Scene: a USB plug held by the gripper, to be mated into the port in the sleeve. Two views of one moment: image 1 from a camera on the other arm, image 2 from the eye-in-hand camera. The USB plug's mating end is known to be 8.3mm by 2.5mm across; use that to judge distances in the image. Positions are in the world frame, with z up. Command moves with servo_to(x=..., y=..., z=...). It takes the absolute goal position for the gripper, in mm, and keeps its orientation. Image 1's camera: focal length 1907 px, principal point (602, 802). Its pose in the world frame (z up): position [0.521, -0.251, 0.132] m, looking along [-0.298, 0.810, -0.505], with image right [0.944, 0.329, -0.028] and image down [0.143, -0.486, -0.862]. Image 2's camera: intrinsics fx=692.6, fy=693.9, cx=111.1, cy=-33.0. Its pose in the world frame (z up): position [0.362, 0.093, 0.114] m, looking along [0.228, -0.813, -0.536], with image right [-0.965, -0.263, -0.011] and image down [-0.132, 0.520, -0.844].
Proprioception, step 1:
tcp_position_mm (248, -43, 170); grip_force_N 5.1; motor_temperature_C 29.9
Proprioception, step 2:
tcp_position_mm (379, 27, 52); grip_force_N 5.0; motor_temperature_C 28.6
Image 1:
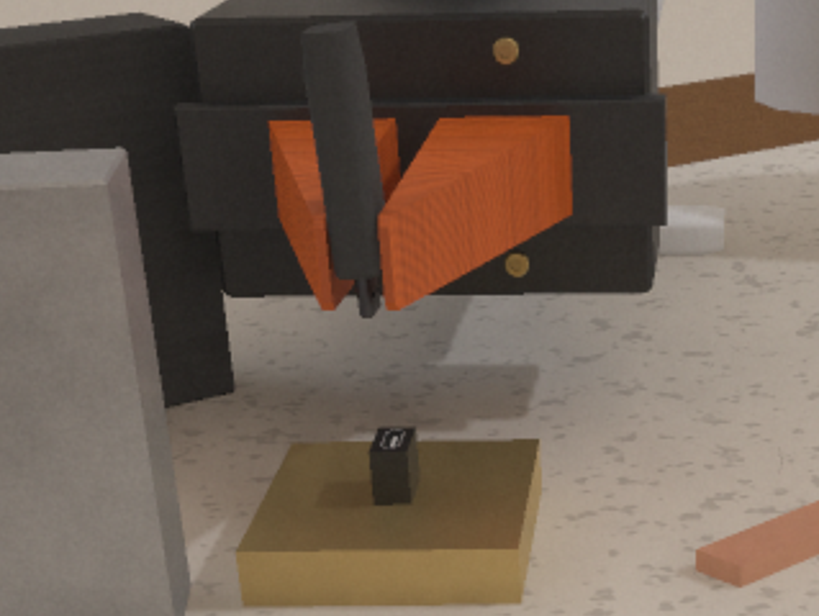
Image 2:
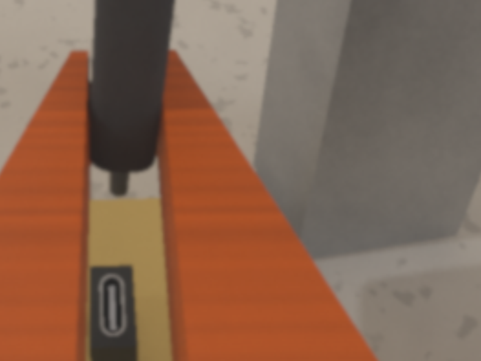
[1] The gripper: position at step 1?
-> (248, -43, 170)
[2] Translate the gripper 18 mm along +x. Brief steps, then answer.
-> Now at (379, 27, 52)
Move by (18, 0, 0)
x: 379 + 18 = 397
y: 27 + 0 = 27
z: 52 + 0 = 52
Final answer: servo_to(x=397, y=27, z=52)
